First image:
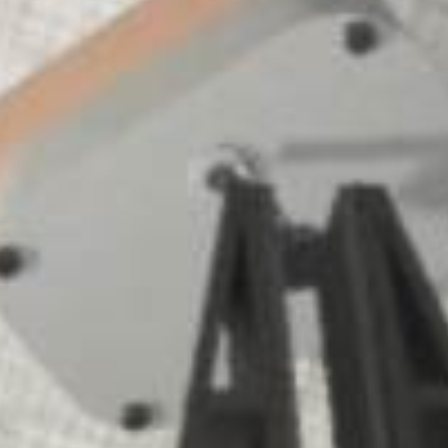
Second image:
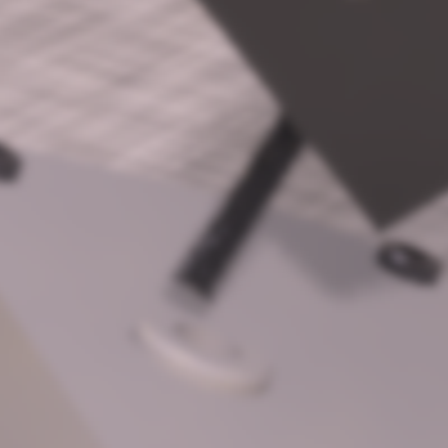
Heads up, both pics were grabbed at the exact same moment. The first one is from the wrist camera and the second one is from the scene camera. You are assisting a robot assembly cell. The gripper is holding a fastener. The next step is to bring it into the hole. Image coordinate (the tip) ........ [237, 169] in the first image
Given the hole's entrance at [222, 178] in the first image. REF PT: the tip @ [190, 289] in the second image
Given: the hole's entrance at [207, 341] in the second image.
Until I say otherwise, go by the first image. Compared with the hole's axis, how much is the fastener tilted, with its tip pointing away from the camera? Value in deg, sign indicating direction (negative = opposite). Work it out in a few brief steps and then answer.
Tip at [237, 169]
10 mm back along its center line: [270, 217]
If it were straight, that would be at [248, 207]
The difference has a component of 17.0 px further from the camera
At about 7.98 px/mm, that's 17.0 / 7.98 = 2.1 mm
Its back end leans asin(2.1 / 10) = 12° that way, so its tip points nearer to the camera
=> -12
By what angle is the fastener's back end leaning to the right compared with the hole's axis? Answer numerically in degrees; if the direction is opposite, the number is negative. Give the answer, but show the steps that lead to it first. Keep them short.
Tip at [237, 169]
10 mm back along its center line: [270, 217]
If it were straight, that would be at [248, 207]
The difference has a component of 18.8 px to the right
At about 9.03 px/mm, that's 18.8 / 9.03 = 2.1 mm
Its back end leans asin(2.1 / 10) = 12° that way, so its tip points to the left
=> 12
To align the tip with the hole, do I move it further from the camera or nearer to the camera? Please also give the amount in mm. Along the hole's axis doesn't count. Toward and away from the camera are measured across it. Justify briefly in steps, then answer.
The first image: tip at [237, 169], hole at [222, 178]
The second image: tip at [190, 289], hole at [207, 341]
Let g be the gap along the axis, d the offset away from the first image's camera, and s the offset to the right in the first image
s ≈ 2.0 mm
In the first image it looks -0.6 mm out along the axis: 0.45 g + 0.89 d - 0.01 s = -0.6
In the second image it looks 2.2 mm out along the axis: 0.95 g + 0.06 d + 0.31 s = 2.2
Solving: g = 1.8 mm, d = -1.5 mm
=> 1.5 mm further
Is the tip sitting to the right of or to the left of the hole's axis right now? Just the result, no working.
right
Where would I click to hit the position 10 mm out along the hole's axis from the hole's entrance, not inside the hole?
[233, 217]
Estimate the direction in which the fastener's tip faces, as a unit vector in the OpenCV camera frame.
[-0.26, -0.59, 0.76]
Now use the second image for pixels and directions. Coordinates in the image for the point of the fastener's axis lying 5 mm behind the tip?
[240, 210]
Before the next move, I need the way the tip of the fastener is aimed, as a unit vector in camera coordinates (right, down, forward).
[-0.53, 0.84, 0.13]
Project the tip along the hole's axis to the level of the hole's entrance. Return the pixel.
[178, 318]
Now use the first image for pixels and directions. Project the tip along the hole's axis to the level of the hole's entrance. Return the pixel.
[235, 162]
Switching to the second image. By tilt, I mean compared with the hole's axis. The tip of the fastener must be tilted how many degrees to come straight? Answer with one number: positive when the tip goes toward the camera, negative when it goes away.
-14°
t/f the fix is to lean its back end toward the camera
true
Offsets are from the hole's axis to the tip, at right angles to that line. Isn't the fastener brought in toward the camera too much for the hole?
No
